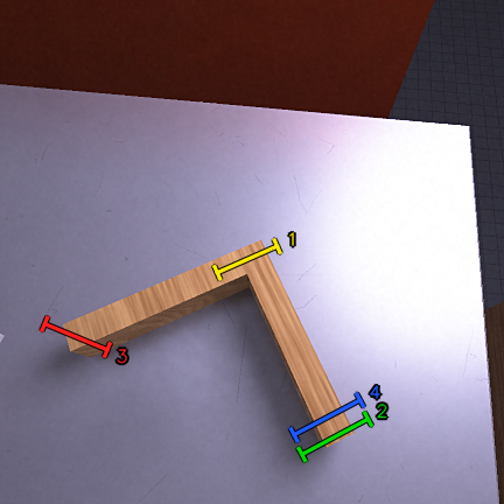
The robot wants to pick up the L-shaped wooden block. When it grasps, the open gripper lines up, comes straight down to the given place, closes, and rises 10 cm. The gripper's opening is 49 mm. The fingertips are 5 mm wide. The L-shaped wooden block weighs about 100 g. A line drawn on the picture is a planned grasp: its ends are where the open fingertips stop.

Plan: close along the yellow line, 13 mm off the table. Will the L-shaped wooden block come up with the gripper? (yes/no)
no
